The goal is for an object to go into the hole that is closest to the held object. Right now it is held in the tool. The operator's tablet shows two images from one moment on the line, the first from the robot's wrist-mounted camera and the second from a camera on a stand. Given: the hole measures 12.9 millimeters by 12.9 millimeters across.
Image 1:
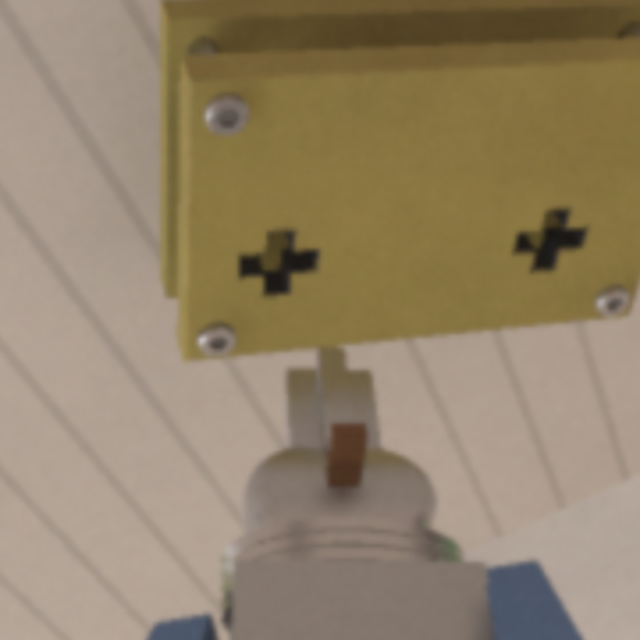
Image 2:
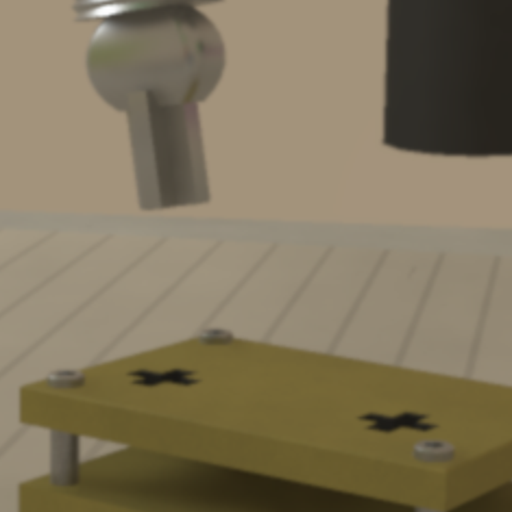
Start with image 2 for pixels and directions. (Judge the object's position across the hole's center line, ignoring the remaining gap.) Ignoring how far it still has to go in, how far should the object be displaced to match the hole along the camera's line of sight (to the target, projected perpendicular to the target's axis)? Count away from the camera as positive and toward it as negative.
-1.8 mm

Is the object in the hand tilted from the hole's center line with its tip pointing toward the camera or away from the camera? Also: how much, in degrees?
Toward, 7°

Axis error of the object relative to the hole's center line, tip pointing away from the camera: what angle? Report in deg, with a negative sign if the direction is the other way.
-7

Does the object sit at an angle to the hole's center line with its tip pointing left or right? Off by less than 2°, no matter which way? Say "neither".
Right

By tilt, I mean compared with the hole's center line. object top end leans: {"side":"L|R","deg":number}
{"side":"L","deg":9}
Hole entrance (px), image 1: (278, 263)
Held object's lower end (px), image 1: (327, 378)
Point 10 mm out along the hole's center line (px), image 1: (293, 302)
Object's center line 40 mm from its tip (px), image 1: (346, 593)
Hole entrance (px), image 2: (163, 377)
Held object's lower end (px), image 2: (175, 206)
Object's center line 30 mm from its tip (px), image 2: (152, 36)
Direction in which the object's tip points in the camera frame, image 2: [0.12, 0.99, 0.07]
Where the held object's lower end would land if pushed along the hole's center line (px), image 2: (171, 375)
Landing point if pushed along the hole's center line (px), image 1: (279, 252)

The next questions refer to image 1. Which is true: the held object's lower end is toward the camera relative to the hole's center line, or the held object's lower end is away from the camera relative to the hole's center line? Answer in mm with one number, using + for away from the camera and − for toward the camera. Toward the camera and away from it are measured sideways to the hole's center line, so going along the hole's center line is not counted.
-2.1
